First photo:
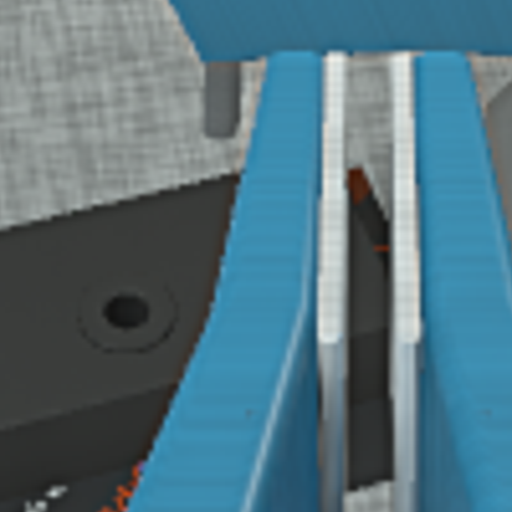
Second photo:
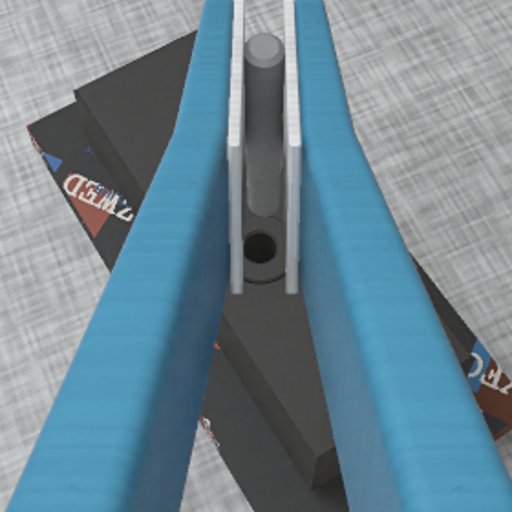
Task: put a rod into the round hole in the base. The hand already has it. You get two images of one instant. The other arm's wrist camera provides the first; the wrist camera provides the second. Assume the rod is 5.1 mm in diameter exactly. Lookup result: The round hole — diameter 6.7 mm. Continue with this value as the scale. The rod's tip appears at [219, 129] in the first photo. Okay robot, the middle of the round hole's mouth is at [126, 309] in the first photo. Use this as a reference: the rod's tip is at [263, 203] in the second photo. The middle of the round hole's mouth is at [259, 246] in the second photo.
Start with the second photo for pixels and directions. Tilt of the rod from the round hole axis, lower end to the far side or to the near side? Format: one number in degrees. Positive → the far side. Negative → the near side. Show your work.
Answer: Lower end at [263, 203]
30 mm back along its center line: [264, 106]
If it were straight, that would be at [264, 97]
The difference has a component of 8.8 px to the near side
At about 6.2 px/mm, that's 8.8 / 6.2 = 1.4 mm
Its top leans asin(1.4 / 30) = 3° that way, so its lower end points to the far side
Answer: 3
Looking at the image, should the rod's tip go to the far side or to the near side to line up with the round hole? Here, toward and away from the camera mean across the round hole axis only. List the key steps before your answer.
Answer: The second photo: lower end at [263, 203], round hole at [259, 246]
The first photo: lower end at [219, 129], round hole at [126, 309]
Let g be the gap along the axis, d the offset away from the second photo's camera, and s the offset to the right in the second photo
s ≈ 0.7 mm
In the second photo it looks 6.8 mm out along the axis: 0.44 g + 0.9 d = 6.8
In the first photo it looks 23.4 mm out along the axis: 0.59 g + 0.26 d + 0.76 s = 23.4
Solving: g = 45.2 mm, d = -14.5 mm
Answer: Far side
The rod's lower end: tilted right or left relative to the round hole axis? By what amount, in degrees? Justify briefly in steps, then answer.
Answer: Lower end at [263, 203]
30 mm back along its center line: [264, 106]
If it were straight, that would be at [264, 97]
The difference has a component of 0.0 px left
At about 7.44 px/mm, that's 0.0 / 7.44 = 0.0 mm
Its top leans asin(0.0 / 30) = 0° that way
Answer: 0 deg
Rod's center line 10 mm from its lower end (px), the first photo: [223, 80]
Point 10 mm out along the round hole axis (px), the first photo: [124, 269]
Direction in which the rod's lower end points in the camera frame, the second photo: [0.00, 0.52, 0.86]
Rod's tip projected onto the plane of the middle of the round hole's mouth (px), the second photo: [263, 314]
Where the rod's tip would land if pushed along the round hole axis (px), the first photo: [219, 324]
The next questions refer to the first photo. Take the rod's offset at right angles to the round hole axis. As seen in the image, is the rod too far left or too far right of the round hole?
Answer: Too far right
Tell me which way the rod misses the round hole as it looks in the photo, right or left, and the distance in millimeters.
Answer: Right, 14.0 millimeters
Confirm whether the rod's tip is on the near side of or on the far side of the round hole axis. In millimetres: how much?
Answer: Near side, 3.5 mm
